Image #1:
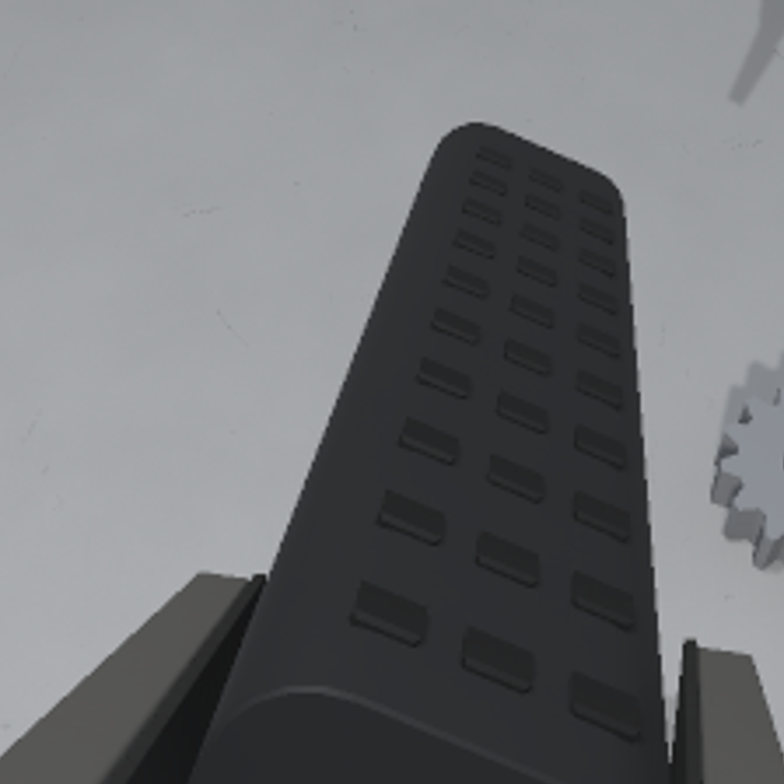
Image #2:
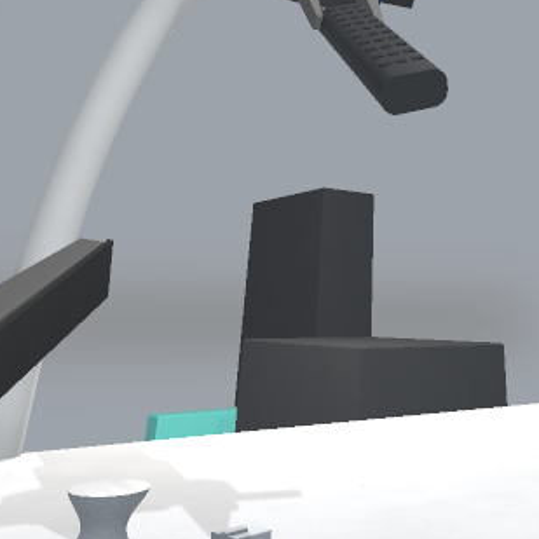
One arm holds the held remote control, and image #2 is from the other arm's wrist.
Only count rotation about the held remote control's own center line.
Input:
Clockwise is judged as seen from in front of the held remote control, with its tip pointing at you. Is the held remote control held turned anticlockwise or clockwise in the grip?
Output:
anticlockwise

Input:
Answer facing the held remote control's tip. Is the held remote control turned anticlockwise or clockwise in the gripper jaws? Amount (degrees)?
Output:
anticlockwise, 19.0°

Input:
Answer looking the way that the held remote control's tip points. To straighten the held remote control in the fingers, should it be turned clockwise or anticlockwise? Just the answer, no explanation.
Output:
anticlockwise

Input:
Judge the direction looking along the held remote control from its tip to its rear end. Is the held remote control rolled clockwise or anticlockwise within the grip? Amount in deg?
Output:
anticlockwise, 19.0°
